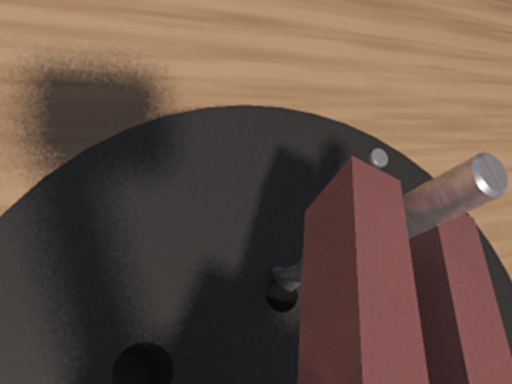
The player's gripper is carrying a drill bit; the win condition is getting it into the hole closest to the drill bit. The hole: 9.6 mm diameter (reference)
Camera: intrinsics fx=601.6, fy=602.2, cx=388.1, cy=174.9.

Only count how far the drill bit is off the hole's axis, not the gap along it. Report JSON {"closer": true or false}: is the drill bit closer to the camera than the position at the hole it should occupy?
{"closer": false}

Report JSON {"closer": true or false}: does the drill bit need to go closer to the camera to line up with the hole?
{"closer": true}

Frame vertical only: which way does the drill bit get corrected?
Toward the bottom

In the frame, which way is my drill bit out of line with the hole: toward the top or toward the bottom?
top
